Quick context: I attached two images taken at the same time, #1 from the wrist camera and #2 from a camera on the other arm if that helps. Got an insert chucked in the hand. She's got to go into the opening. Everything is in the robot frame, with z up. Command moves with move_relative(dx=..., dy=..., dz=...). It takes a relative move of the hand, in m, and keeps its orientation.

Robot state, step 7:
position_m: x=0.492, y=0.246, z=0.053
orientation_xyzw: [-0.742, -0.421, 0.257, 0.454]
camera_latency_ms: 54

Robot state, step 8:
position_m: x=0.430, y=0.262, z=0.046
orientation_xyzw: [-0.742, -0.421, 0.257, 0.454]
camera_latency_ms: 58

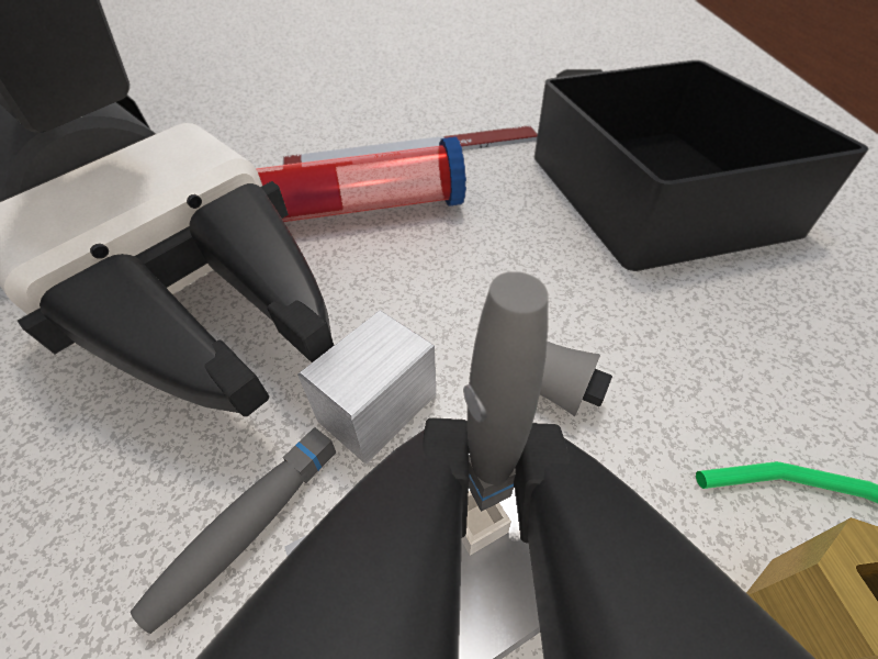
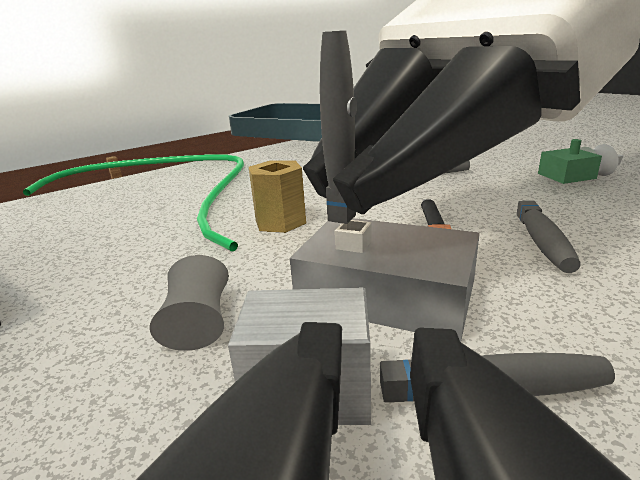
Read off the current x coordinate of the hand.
0.430
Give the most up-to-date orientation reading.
[-0.742, -0.421, 0.257, 0.454]
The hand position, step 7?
x=0.492, y=0.246, z=0.053
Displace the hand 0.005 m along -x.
move_relative(dx=-0.005, dy=0.000, dz=0.000)
